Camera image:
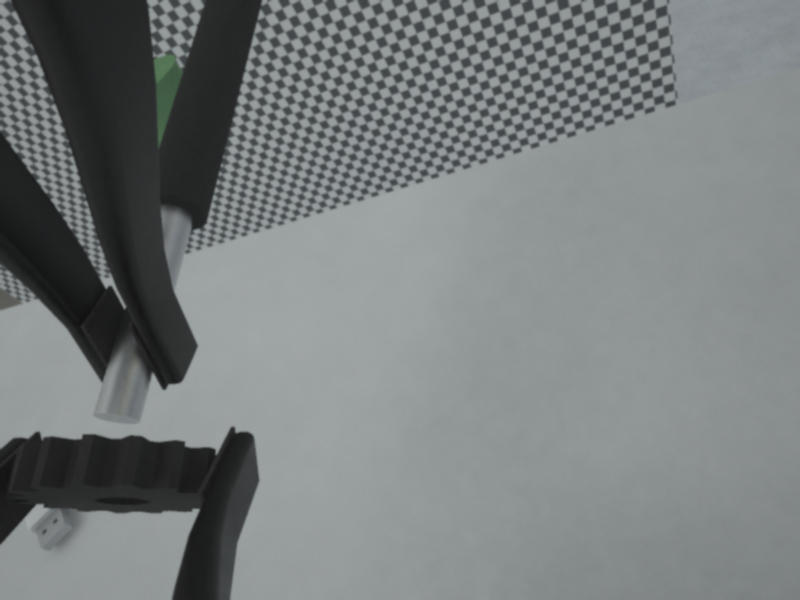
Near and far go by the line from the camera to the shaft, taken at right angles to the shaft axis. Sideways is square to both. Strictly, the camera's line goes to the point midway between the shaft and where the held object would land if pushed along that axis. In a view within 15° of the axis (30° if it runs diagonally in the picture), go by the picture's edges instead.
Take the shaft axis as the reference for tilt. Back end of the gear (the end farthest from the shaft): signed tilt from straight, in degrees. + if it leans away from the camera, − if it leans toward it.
-3.8°
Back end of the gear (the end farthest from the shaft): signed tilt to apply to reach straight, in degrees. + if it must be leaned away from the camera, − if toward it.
3.8°
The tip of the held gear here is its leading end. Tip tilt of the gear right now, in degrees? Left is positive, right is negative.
+3.8°
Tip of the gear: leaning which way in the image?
Left
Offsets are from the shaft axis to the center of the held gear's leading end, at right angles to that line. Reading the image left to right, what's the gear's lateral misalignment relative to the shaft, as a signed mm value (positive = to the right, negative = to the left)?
+4 mm
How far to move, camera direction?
6 mm away from the camera.
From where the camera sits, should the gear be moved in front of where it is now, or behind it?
behind
